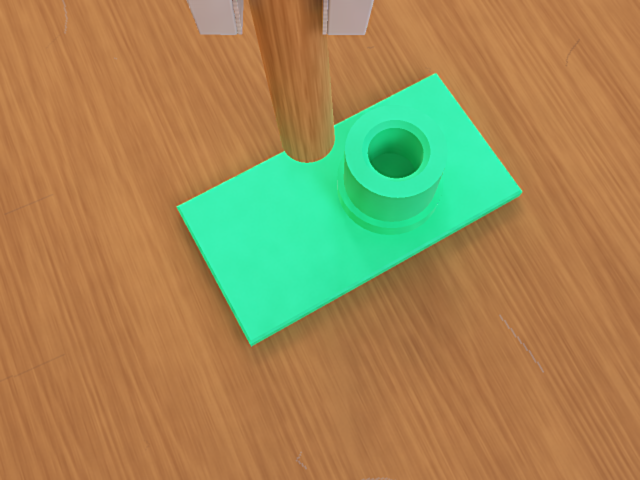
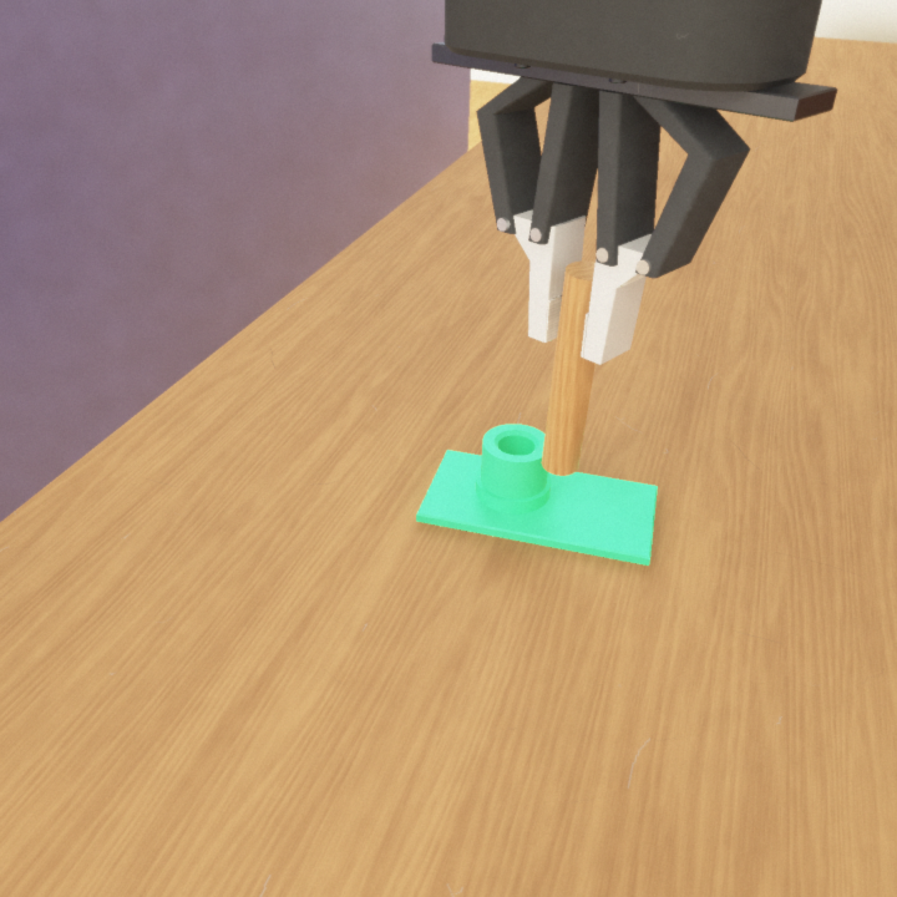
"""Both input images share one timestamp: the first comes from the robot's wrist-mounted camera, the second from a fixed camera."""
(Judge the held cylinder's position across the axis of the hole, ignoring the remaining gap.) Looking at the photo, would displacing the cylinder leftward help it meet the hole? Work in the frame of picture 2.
Yes
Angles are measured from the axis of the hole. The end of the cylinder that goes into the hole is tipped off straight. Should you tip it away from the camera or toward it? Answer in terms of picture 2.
toward
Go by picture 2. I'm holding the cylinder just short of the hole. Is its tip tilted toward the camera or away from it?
Away from the camera.
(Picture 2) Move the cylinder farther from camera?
Yes
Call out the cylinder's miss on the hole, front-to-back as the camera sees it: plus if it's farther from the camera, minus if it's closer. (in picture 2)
-16 mm
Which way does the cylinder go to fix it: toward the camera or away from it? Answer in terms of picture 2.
Away from the camera, 16 mm.
